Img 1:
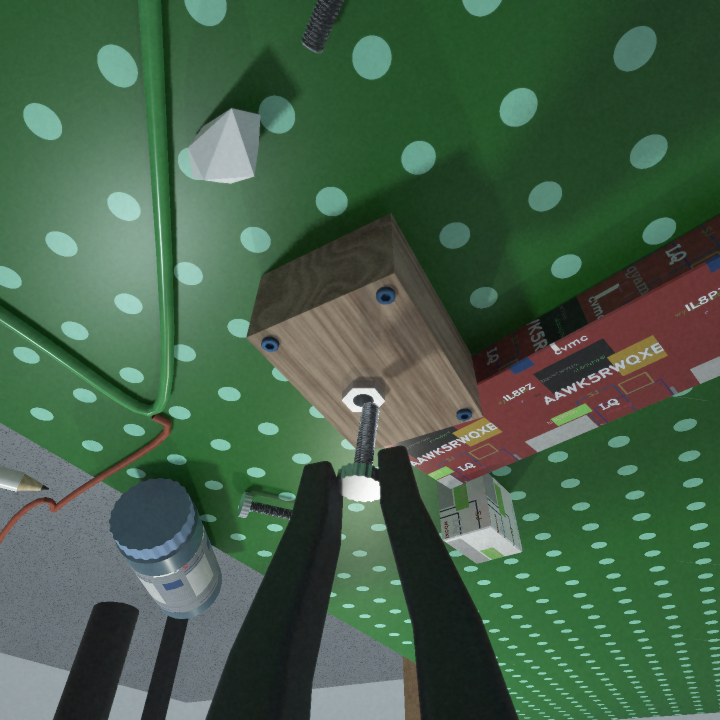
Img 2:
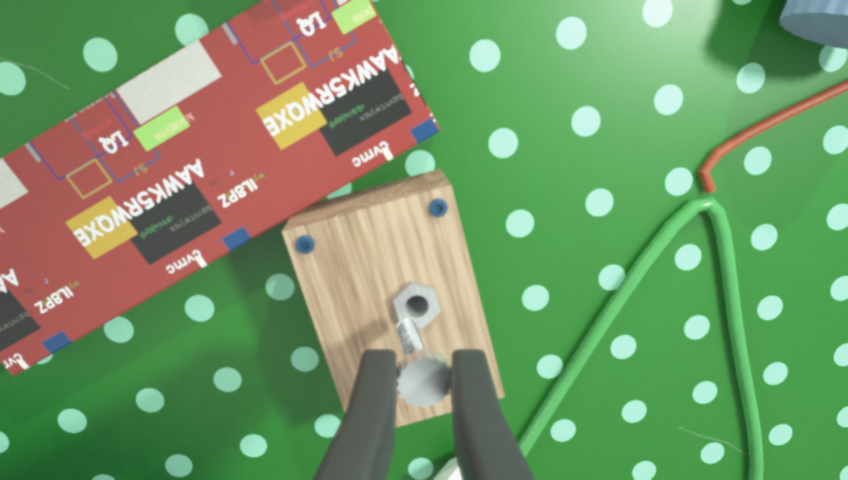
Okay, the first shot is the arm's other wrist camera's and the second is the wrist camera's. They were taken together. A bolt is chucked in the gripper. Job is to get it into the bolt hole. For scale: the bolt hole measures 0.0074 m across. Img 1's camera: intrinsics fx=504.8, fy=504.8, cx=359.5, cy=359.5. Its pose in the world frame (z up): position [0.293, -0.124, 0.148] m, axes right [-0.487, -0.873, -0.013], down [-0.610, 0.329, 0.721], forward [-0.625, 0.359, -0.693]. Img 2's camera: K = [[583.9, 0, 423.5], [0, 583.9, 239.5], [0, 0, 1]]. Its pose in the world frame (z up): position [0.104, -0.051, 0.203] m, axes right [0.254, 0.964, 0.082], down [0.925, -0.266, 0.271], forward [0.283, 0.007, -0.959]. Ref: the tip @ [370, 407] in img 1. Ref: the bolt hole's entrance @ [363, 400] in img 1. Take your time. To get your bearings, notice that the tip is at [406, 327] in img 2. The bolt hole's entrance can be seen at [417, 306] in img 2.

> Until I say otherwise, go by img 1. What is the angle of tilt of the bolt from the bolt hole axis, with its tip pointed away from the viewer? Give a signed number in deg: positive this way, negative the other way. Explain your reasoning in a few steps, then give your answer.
If it were straight, the bolt would be seen about 51° from end-on
It's seen about 51° from end-on
Its tail end leans 51 - 51 = 0°
Answer: 0

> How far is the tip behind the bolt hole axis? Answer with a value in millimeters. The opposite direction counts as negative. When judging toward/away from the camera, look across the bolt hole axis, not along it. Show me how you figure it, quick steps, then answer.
Img 1: tip at [370, 407], bolt hole at [363, 400]
Img 2: tip at [406, 327], bolt hole at [417, 306]
Let g be the gap along the axis, d the offset away from img 1's camera, and s the offset to the right in img 1
s ≈ 2.5 mm
In img 1 it looks 2.2 mm out along the axis: 0.77 g + 0.63 d - 0.01 s = 2.2
In img 2 it looks 5.5 mm out along the axis: 0.38 g - 0.85 d - 0.37 s = 5.5
Solving: g = 6.6 mm, d = -4.6 mm
Answer: -4.6

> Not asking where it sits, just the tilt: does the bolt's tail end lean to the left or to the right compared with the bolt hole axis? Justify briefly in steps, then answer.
Tip at [370, 407]
30 mm back along its center line: [360, 486]
If it were straight, that would be at [371, 488]
The difference has a component of 10.9 px to the left
At about 3.43 px/mm, that's 10.9 / 3.43 = 3.2 mm
Its tail end leans asin(3.2 / 30) = 6° that way, so its tip points to the right
Answer: left

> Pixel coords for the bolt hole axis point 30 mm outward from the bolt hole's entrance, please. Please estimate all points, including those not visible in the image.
[362, 476]

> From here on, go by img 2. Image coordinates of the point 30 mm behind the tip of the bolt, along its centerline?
[424, 381]

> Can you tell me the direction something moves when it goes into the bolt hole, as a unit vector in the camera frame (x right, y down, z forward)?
[-0.08, -0.27, 0.96]

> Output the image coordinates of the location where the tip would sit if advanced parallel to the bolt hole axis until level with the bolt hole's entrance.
[405, 318]

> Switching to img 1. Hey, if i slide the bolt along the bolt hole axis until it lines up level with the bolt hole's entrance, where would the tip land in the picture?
[370, 392]

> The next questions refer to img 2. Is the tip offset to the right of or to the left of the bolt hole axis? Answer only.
left
